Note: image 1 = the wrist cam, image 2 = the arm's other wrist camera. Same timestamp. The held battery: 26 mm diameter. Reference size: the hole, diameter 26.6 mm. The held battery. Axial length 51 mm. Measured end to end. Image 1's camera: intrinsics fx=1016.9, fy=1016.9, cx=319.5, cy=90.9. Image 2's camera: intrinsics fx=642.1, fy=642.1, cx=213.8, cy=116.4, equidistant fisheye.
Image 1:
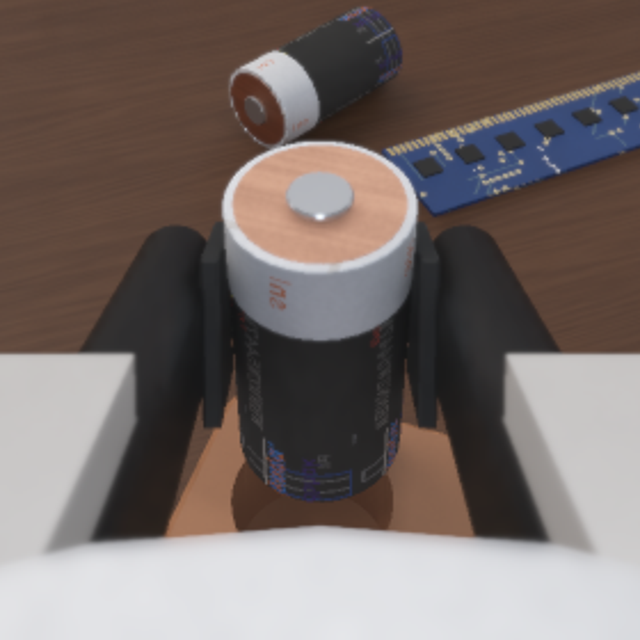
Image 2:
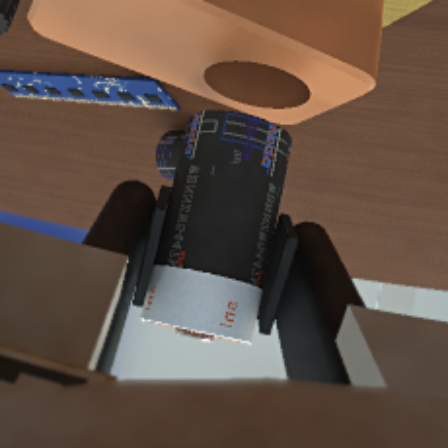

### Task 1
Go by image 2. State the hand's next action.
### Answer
Shift the held battery 1.7 mm right and 5.3 mm to the near side. Then slide it straight in.
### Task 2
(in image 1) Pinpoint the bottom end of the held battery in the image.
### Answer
x=320, y=430
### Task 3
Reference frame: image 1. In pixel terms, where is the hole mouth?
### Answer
x=312, y=497
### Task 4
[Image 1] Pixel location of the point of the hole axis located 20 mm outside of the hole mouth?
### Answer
x=311, y=421
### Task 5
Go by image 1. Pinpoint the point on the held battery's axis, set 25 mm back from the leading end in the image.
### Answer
x=320, y=326
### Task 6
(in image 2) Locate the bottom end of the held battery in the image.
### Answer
x=240, y=130
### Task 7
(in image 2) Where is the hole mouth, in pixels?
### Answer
x=256, y=86
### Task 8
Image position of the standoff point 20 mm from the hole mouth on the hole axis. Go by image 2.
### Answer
x=240, y=163
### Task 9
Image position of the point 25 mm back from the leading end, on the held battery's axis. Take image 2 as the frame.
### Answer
x=218, y=228
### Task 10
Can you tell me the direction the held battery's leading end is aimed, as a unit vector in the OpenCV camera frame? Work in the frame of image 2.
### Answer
[0.21, -0.92, 0.34]
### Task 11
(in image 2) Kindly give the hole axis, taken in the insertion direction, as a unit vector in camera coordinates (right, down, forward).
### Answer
[0.21, -0.92, 0.34]
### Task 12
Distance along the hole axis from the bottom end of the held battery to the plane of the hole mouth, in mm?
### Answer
10.2 mm
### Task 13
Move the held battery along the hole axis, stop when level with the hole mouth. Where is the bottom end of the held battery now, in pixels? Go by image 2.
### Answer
x=248, y=93
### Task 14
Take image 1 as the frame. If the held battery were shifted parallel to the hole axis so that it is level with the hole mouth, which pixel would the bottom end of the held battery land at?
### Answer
x=320, y=467
